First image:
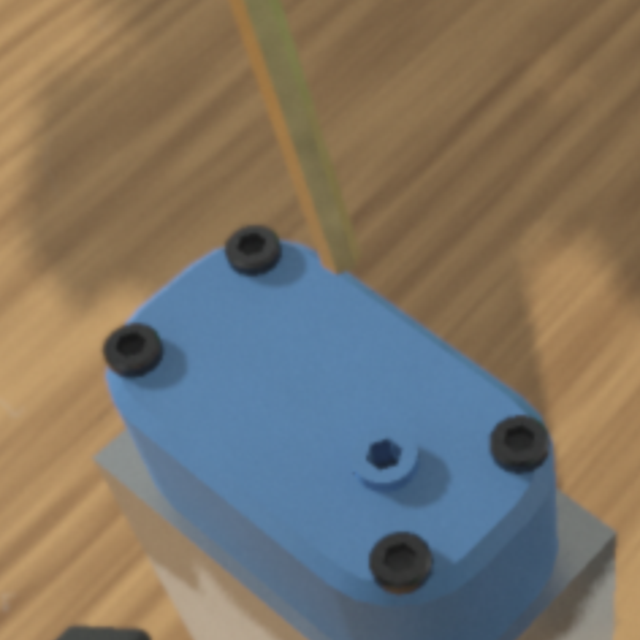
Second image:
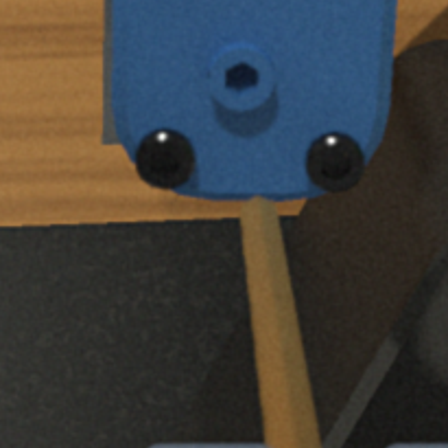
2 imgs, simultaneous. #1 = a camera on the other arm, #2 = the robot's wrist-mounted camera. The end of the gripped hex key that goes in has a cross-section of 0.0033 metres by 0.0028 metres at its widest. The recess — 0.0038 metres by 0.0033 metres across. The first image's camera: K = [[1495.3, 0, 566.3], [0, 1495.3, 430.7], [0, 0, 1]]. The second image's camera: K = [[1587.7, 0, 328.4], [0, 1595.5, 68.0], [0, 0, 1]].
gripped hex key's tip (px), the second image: (258, 214)
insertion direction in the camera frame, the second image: [-0.09, -0.34, 0.94]
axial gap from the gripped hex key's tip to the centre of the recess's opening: 30.6 mm
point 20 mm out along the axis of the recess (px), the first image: (357, 337)
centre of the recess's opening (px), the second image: (241, 79)

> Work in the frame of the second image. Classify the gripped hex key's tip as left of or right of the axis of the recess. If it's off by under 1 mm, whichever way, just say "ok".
ok
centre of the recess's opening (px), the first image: (384, 454)
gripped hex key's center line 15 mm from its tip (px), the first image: (296, 123)
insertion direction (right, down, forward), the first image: [0.01, 0.52, 0.85]

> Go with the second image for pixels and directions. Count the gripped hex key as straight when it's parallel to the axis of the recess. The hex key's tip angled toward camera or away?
away
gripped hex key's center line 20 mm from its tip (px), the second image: (272, 308)
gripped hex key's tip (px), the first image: (342, 261)
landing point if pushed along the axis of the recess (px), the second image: (242, 81)
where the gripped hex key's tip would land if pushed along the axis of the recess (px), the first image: (386, 454)

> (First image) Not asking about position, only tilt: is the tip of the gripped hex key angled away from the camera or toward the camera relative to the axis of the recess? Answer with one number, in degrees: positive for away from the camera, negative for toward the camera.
-5.1

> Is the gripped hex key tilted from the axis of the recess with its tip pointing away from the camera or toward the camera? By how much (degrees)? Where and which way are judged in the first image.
toward, 5.1°
